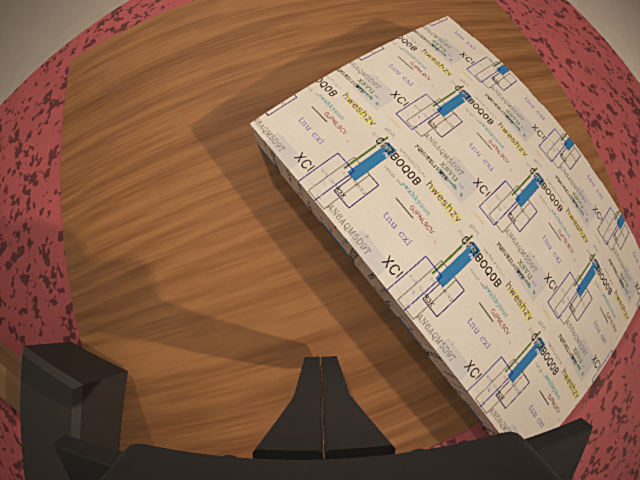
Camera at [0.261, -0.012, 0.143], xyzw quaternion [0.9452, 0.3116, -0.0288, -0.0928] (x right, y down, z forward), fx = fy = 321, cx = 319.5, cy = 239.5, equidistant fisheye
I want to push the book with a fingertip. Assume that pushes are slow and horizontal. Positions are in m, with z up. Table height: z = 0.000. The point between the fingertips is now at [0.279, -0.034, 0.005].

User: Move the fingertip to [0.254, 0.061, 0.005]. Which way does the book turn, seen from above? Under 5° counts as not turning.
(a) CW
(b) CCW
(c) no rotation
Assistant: a

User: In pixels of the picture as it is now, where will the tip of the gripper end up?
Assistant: [396, 165]

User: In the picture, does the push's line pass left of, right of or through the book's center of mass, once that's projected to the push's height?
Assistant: Left of it

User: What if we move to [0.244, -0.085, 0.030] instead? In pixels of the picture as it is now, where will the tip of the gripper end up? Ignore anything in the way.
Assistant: [171, 419]

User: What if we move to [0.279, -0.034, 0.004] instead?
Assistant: [320, 365]

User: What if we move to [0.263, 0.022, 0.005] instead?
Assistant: [367, 241]
